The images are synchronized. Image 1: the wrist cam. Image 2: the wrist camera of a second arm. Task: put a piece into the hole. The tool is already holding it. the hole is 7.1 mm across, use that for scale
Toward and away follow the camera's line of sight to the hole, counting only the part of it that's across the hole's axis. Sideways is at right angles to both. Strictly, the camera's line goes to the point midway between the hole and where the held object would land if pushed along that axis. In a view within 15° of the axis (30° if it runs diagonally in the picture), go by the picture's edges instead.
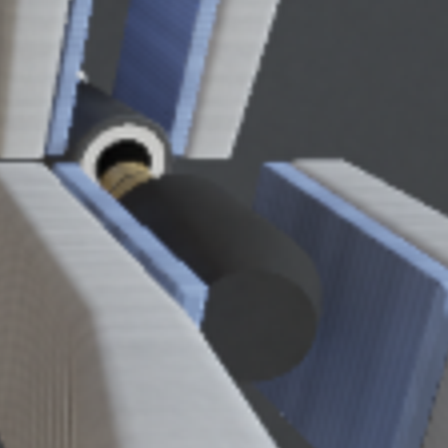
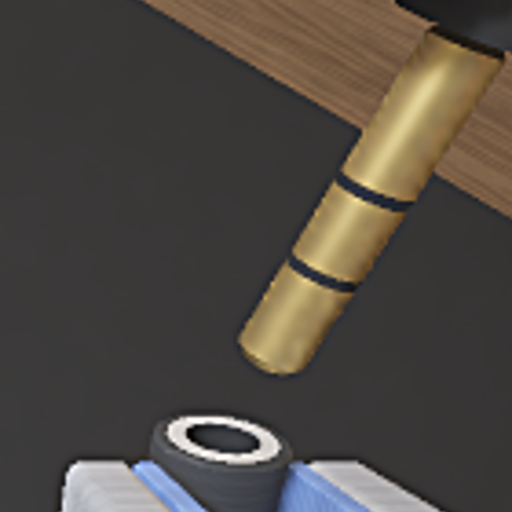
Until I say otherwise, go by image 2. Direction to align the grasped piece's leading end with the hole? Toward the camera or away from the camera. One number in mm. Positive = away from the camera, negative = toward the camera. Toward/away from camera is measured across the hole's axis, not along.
-1.6
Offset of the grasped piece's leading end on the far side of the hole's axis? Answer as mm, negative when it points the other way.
1.6
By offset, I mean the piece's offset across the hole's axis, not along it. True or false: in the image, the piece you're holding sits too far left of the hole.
False
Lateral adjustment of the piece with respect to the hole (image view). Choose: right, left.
Left
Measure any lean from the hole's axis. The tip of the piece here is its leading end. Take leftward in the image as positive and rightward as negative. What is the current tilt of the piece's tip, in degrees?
17°
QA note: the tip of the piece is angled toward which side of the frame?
Left
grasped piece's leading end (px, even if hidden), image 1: (126, 188)
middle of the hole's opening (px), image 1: (122, 165)
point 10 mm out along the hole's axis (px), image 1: (157, 190)
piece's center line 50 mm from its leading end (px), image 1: (220, 292)
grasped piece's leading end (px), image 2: (265, 361)
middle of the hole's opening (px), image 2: (222, 438)
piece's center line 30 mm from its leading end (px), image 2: (474, 32)
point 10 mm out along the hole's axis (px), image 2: (246, 339)
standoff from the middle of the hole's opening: 7.7 mm
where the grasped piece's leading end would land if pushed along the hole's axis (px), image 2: (247, 436)
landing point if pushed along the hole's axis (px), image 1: (101, 169)
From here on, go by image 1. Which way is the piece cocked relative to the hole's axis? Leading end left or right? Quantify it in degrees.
right, 15°
